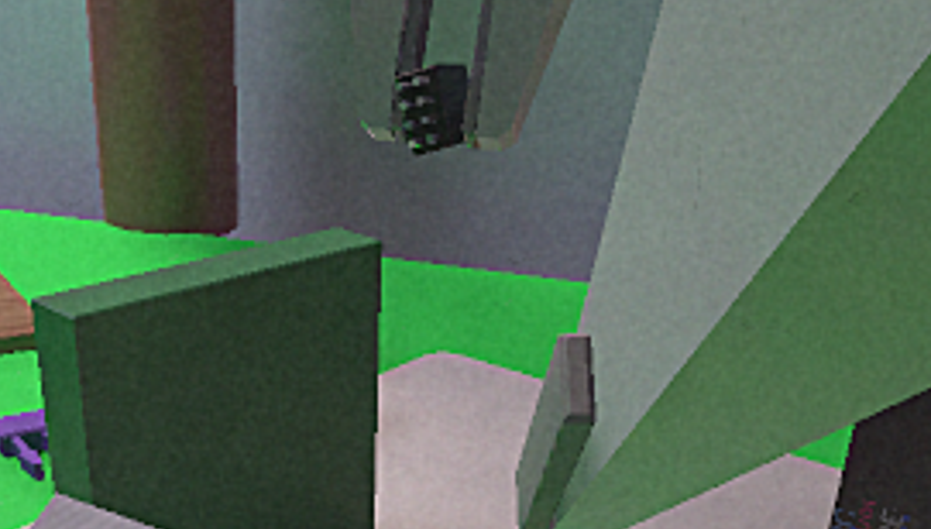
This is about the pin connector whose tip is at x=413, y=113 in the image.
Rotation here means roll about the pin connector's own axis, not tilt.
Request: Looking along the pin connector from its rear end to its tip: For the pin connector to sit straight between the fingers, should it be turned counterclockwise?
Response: Yes
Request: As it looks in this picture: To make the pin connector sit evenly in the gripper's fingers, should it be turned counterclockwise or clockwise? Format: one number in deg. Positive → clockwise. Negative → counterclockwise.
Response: 18.7
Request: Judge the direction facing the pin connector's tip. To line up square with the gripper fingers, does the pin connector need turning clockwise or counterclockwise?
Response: Clockwise
